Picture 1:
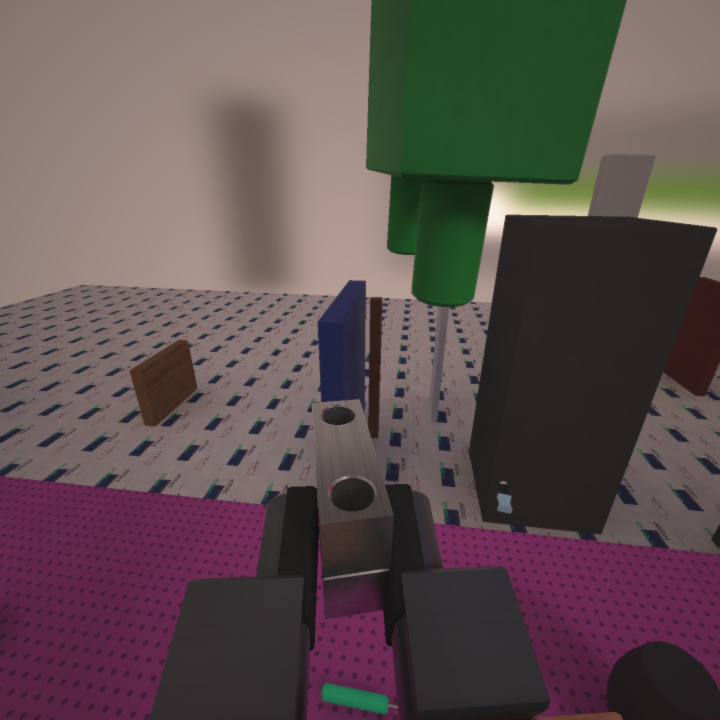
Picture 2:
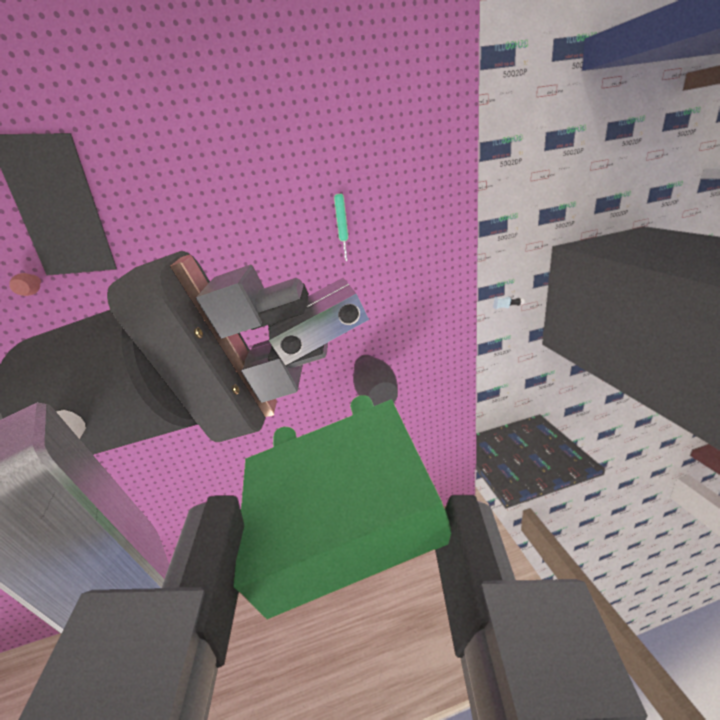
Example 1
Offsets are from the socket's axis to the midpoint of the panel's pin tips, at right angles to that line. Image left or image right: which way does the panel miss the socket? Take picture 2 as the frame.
Image left
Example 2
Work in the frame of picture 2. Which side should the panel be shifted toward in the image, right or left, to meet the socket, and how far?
Right, 10.1 mm
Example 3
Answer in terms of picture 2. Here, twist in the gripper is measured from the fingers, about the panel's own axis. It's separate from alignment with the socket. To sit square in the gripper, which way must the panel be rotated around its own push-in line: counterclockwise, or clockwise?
It must be rotated clockwise, by 22 degrees.
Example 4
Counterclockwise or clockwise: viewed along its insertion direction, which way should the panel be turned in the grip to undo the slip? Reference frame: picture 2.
It should be turned clockwise in the grip.
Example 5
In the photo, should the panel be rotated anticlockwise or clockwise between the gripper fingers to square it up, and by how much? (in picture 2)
It should be rotated 22° clockwise between the fingers.
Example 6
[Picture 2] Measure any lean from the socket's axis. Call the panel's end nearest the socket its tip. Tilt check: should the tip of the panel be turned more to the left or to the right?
left
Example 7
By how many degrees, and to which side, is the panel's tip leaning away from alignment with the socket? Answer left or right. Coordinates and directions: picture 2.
3 degrees, right
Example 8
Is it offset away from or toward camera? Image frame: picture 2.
Away
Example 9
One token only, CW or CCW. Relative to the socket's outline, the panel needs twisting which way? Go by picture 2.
CCW
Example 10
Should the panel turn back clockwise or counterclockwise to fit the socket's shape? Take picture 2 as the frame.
counterclockwise
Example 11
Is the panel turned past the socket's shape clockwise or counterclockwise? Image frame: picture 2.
clockwise
